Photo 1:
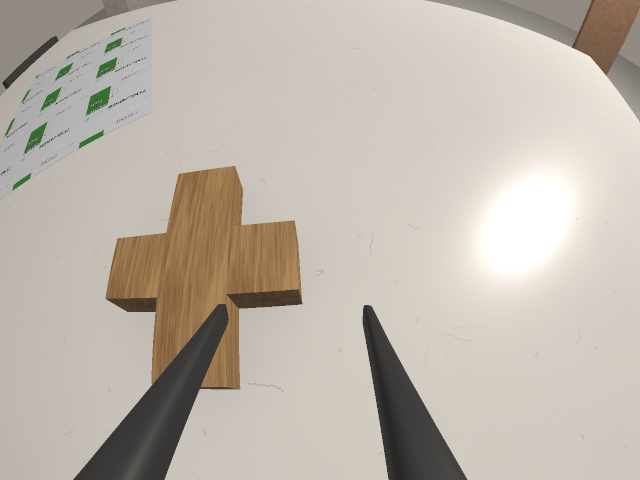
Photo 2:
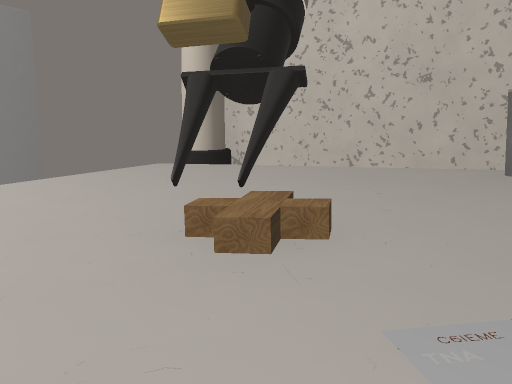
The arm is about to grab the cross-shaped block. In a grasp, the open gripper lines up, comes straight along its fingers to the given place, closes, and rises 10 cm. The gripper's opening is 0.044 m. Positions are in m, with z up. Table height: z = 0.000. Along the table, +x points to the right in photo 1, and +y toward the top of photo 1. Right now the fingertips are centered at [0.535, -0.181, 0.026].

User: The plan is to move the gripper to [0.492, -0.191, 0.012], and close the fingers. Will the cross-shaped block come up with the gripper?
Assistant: Yes

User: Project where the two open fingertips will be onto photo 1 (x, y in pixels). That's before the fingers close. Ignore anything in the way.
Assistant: [136, 337] and [238, 347]
